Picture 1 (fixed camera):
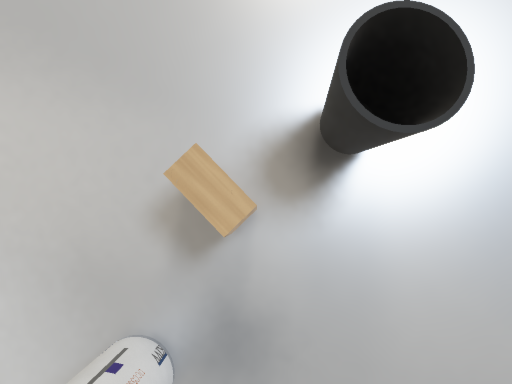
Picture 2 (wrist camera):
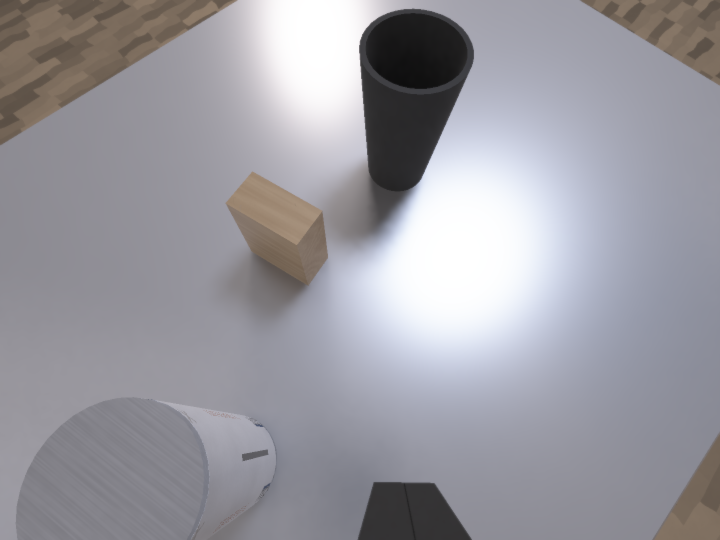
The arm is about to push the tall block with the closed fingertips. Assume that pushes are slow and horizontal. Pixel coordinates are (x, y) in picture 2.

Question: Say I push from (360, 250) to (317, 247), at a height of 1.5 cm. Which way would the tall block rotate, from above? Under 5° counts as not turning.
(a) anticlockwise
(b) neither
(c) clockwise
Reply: b
